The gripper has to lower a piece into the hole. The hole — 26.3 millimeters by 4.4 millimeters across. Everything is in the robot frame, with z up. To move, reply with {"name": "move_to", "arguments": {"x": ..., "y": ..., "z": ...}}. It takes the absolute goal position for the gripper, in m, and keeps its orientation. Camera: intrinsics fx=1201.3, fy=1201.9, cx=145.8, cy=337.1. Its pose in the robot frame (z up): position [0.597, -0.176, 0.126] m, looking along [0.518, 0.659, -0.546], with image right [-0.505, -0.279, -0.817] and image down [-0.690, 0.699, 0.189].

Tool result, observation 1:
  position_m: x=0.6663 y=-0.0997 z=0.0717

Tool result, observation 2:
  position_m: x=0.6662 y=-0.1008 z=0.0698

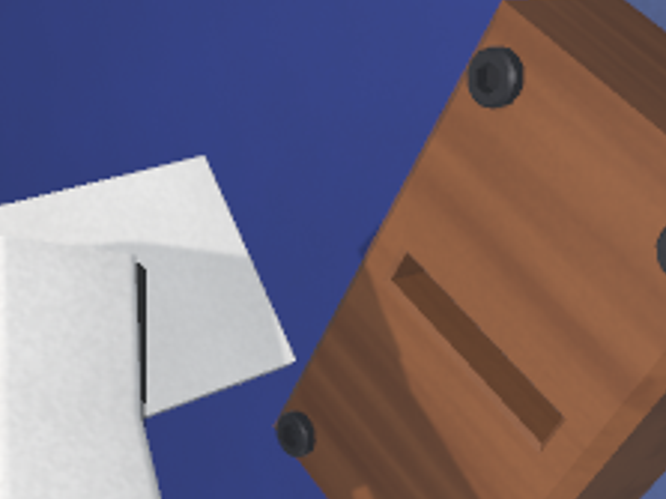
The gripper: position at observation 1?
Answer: x=0.6663 y=-0.0997 z=0.0717

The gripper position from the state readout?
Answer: x=0.6662 y=-0.1008 z=0.0698

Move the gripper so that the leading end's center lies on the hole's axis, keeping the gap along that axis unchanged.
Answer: {"name": "move_to", "arguments": {"x": 0.6501, "y": -0.0978, "z": 0.0698}}

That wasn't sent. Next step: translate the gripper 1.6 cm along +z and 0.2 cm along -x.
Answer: {"name": "move_to", "arguments": {"x": 0.6642, "y": -0.1008, "z": 0.0858}}
